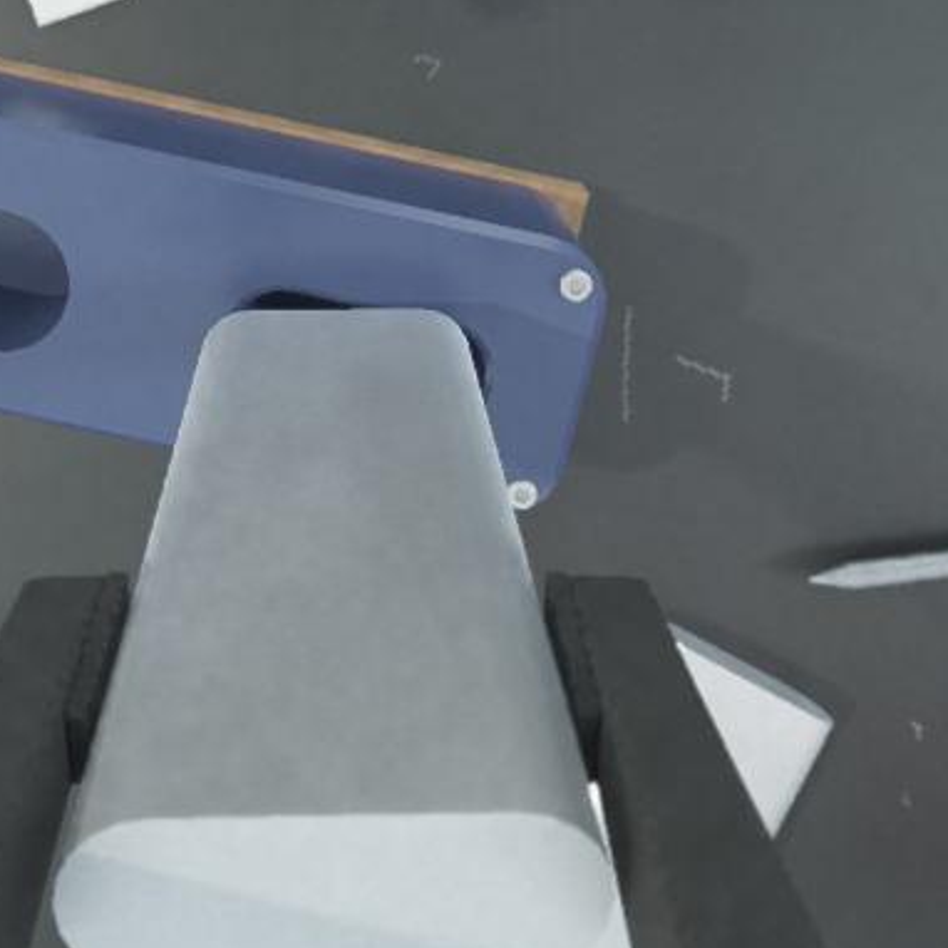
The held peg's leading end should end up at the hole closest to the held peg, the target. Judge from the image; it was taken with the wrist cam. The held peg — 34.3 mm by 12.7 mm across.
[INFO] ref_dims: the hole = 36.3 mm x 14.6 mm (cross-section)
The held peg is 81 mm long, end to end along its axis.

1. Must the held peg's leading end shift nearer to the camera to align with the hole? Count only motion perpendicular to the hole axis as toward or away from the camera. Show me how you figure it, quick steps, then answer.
Tip at [335, 355], hole at [358, 359]
Gap along the axis ≈ 11.8 mm
Pushed straight in, it lands at [339, 326]
Its miss has a component of 31.2 px nearer to the camera
Scale that way ≈ 6.84 px/mm
Offset = 31.2 / 6.84 = 4.6 mm
Answer: no
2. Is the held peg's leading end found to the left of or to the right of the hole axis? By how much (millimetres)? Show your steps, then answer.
Tip at [335, 355], hole at [358, 359]
Gap along the axis ≈ 11.8 mm
Pushed straight in, it lands at [339, 326]
Its miss has a component of 22.4 px to the left
Scale that way ≈ 7.19 px/mm
Offset = 22.4 / 7.19 = 3.1 mm
Answer: left, 3.1 mm
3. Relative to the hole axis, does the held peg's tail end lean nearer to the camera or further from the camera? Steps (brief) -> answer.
Tip at [335, 355]
50 mm back along its center line: [335, 590]
If it were straight, that would be at [309, 558]
The difference has a component of 30.4 px further from the camera
At about 10.51 px/mm, that's 30.4 / 10.51 = 2.9 mm
Its tail end leans asin(2.9 / 50) = 3° that way, so its tip points nearer to the camera
Answer: further
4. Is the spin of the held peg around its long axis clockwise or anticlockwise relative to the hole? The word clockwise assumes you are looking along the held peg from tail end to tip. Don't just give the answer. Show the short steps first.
Across its tip, its midline runs from [203, 357] to [466, 354]
Matched to the hole, that would run from [205, 331] to [463, 380]
So it's rolled about 12° anticlockwise
Answer: anticlockwise
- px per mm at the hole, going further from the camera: 6.8
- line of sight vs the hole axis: 21°
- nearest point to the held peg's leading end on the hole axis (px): [356, 391]
